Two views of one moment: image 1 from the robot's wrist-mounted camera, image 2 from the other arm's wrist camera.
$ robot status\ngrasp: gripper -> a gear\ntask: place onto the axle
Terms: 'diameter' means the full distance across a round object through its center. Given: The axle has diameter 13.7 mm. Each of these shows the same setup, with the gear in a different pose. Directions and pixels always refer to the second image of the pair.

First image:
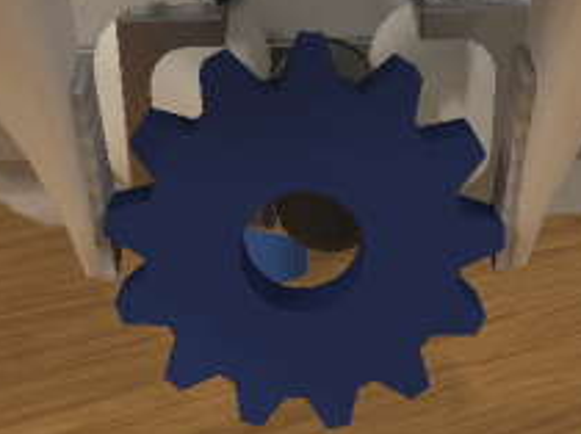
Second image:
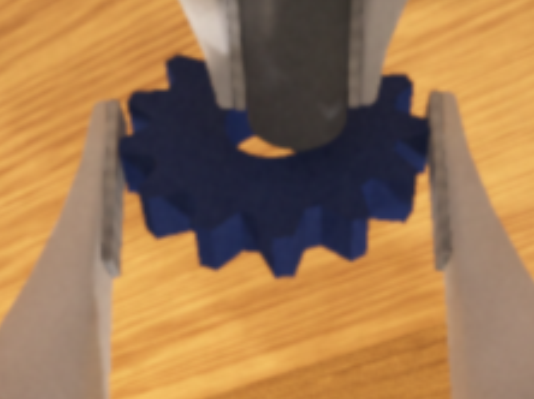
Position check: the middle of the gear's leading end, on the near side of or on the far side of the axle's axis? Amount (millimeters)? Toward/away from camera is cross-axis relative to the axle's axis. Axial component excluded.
Far side, 3.1 mm
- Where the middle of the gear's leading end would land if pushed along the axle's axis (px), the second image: (272, 114)

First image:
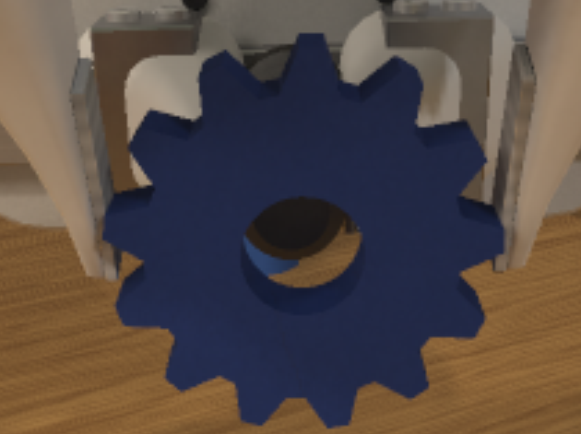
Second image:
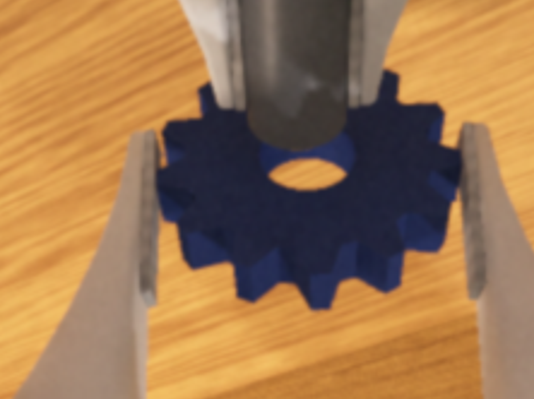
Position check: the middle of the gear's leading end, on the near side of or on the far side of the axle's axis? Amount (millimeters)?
Far side, 0.7 mm
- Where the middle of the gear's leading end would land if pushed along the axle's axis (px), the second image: (306, 124)
